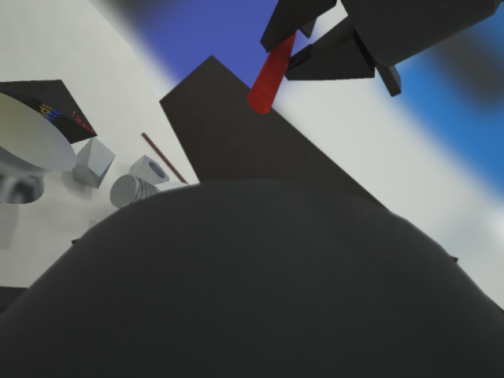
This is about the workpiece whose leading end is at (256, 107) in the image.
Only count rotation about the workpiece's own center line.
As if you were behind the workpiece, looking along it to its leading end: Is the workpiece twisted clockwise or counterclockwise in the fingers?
Clockwise
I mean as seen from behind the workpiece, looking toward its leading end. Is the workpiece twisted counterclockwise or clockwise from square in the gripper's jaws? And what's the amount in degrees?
13° clockwise
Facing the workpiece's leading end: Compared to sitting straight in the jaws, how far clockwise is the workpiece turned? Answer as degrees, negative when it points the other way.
-13
